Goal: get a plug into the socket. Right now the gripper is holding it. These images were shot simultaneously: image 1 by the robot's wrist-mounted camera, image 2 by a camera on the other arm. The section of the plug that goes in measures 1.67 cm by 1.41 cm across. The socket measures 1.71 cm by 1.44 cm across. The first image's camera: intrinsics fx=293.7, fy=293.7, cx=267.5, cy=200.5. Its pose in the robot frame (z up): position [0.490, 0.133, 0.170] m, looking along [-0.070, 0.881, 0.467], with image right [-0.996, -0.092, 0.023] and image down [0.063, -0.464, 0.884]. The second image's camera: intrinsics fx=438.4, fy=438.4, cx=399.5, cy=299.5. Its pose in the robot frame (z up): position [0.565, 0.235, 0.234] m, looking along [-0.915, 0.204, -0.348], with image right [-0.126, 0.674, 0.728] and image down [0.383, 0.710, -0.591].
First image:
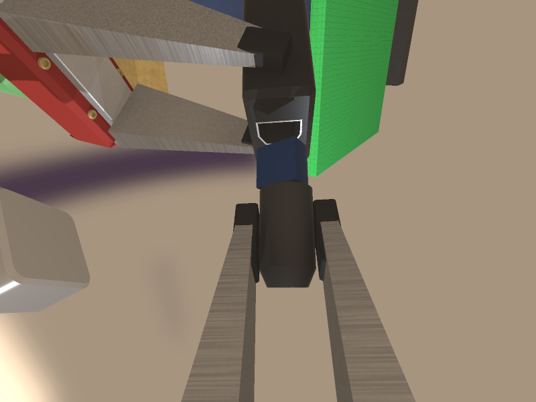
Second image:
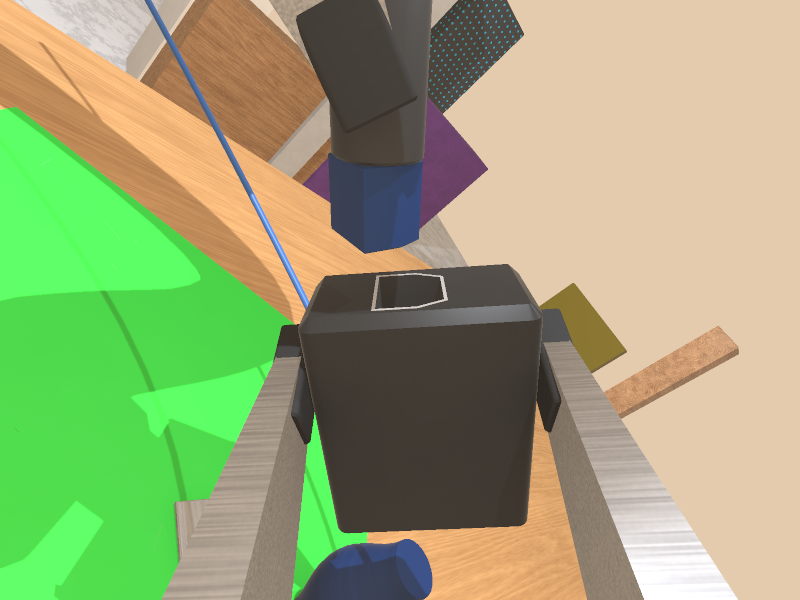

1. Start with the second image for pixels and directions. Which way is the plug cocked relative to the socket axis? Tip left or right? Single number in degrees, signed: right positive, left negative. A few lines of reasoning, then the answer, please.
Tip at (376, 236)
20 mm back along its center line: (377, 138)
If it were straight, that would be at (366, 137)
The difference has a component of 10.5 px right
At about 5.14 px/mm, that's 10.5 / 5.14 = 2.0 mm
Its rear end leans asin(2.0 / 20) = 6° that way, so its tip points left
=> -6
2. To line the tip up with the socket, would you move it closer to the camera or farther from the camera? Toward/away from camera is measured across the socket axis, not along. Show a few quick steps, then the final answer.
The second image: tip at (376, 236), socket at (409, 289)
The first image: tip at (285, 149), socket at (279, 133)
Let g be the gap along the axis, d the offset away from the second image's camera, and s the offset to the right in the second image
s ≈ -6.2 mm
In the second image it looks 12.0 mm out along the axis: 0.91 g + 0.41 d + 0.01 s = 12.0
In the first image it looks 1.8 mm across the axis (right is positive): 1.0 d + 0.06 s = 1.8
Solving: g = 12.3 mm, d = 2.2 mm
=> Closer
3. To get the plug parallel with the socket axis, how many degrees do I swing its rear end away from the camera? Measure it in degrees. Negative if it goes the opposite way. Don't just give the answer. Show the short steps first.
If it were straight, the plug would be seen about 73° from end-on
It's seen about 71° from end-on
Its rear end leans 73 - 71 = 2° closer to the camera, so its tip points farther from the camera
=> 2
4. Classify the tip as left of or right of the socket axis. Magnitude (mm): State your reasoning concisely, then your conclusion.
Tip at (376, 236), socket at (409, 289)
Gap along the axis ≈ 12.3 mm
Pushed straight in, it lands at (381, 288)
Its miss has a component of 27.4 px left
Scale that way ≈ 4.44 px/mm
Offset = 27.4 / 4.44 = 6.2 mm
=> Left, 6.2 mm
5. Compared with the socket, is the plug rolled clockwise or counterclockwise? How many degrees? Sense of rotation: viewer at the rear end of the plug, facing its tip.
Counterclockwise, 30 deg
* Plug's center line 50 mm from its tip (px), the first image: (287, 283)
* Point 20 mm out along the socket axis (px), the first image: (281, 174)
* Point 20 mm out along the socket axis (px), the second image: (403, 200)
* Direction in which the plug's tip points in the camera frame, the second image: [-0.03, 0.89, 0.46]
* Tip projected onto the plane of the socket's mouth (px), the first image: (283, 123)
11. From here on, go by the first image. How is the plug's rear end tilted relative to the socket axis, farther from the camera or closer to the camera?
Farther
